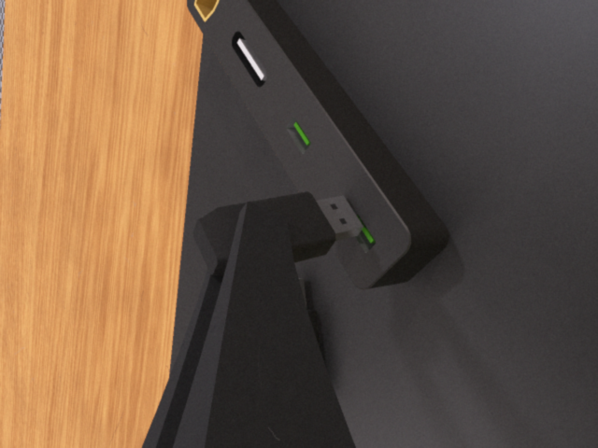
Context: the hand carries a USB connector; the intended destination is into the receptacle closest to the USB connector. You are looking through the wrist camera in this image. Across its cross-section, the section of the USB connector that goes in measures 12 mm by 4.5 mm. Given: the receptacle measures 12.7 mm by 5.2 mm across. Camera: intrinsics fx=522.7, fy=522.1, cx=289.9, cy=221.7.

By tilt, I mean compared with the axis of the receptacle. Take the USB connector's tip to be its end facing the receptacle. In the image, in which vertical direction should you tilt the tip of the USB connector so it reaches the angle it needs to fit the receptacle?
Down
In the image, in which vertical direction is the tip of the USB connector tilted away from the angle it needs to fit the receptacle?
Up
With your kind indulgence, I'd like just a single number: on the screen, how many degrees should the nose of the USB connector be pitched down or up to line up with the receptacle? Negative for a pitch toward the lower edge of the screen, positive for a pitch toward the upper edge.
-8°
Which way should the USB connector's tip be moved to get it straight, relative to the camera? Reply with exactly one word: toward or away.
away
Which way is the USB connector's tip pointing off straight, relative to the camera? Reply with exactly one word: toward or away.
toward
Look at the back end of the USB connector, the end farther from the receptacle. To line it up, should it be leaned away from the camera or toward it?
Toward it
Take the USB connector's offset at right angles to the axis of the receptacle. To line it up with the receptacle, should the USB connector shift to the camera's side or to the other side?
the camera's side
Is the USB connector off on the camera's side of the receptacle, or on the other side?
the other side
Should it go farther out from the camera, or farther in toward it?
Farther in toward the camera, 2.7 mm.
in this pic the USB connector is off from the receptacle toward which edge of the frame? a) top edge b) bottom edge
a
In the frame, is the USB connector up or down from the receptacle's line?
It's up from the line in the frame.
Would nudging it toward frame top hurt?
Yes
